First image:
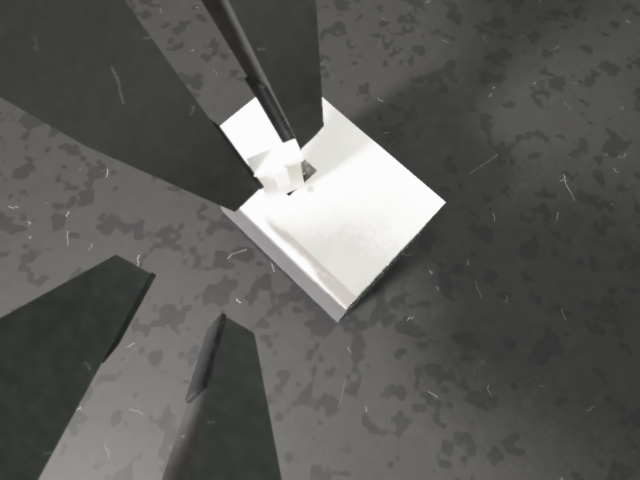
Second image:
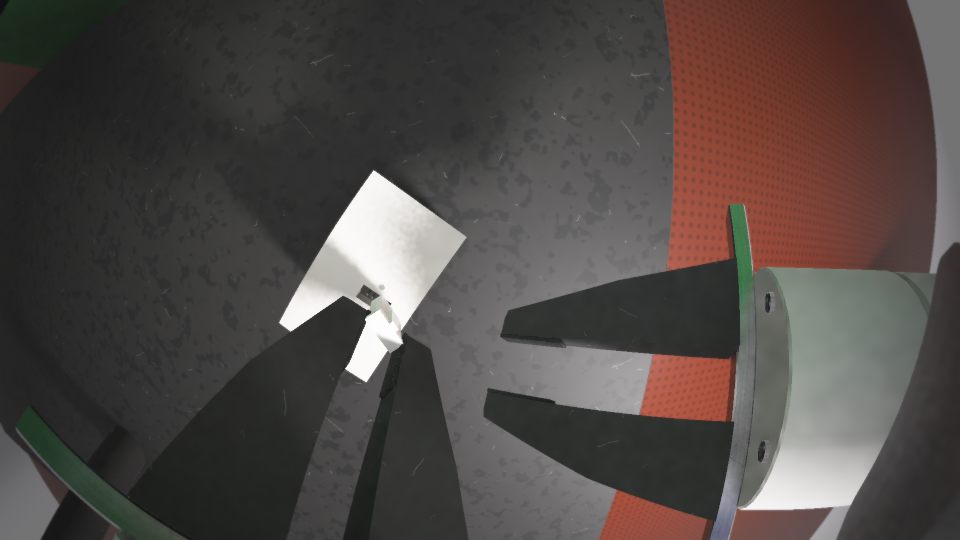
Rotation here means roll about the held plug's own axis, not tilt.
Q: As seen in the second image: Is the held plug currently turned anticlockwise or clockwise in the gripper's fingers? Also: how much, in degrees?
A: clockwise, 23°

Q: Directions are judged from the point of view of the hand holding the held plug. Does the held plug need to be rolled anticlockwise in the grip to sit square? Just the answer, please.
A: yes

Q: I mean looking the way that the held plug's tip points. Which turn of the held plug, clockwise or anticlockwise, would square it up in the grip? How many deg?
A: anticlockwise, 23°
